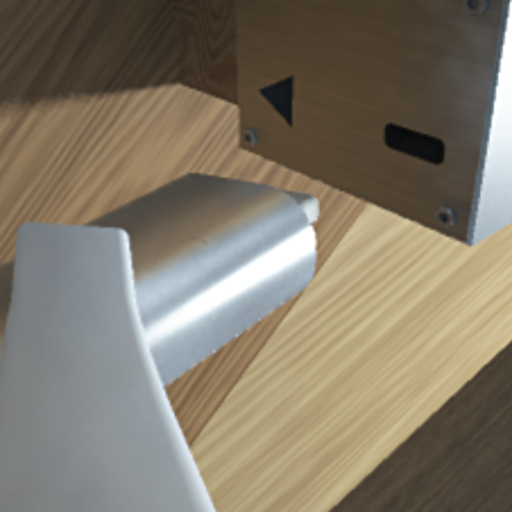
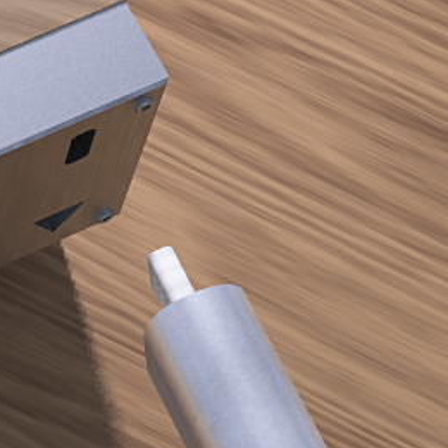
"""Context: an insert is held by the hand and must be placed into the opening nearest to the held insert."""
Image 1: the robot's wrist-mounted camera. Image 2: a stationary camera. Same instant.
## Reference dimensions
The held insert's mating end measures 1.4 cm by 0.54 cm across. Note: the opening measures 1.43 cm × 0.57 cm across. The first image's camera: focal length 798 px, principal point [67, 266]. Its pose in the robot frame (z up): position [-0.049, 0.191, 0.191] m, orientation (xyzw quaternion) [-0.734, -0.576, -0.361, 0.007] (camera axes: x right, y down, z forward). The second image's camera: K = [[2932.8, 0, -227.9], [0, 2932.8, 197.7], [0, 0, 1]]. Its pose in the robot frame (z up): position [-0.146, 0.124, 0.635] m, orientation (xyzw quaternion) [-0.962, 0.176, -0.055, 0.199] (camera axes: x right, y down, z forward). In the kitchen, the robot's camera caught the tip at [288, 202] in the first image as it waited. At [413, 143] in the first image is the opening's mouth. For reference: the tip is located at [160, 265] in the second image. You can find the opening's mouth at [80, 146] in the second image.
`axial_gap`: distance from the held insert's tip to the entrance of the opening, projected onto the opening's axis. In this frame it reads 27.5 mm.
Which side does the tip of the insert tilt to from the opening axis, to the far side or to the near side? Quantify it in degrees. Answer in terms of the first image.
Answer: 11° to the far side
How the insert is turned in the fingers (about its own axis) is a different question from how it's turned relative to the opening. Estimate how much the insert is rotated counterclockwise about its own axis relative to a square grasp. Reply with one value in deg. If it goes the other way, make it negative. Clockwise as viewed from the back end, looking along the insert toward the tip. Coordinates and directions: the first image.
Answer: 17
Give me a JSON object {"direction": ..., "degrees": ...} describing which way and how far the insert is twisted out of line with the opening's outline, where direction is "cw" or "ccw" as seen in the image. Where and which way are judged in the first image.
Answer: {"direction": "ccw", "degrees": 8}
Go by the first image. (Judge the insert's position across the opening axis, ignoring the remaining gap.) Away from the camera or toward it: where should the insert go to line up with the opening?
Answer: Toward it
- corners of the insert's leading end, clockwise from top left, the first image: [260, 185], [317, 195], [318, 220], [261, 209]
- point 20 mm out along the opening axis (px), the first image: [344, 179]
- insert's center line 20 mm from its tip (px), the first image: [225, 239]
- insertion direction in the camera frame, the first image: [0.83, -0.40, 0.38]
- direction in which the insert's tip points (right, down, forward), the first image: [0.74, -0.38, 0.56]
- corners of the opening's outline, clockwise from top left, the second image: [72, 137], [97, 126], [87, 156], [63, 166]
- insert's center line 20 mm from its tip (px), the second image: [202, 345]
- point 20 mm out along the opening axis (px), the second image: [127, 229]
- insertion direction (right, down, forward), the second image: [-0.43, -0.83, 0.35]
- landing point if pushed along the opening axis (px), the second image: [96, 152]
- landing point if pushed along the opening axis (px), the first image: [382, 154]
